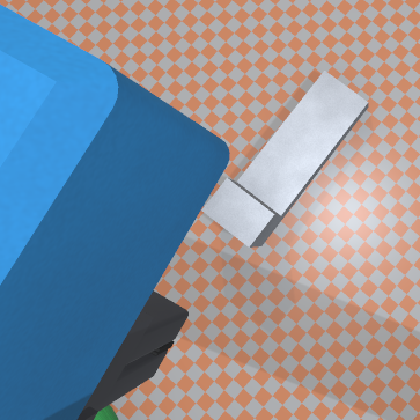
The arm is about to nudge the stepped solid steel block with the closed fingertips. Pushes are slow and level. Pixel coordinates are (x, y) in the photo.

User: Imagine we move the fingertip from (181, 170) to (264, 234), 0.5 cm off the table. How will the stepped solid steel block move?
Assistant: It slides, and turns counterclockwise by about 35° (seen from above).

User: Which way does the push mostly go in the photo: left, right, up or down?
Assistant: right
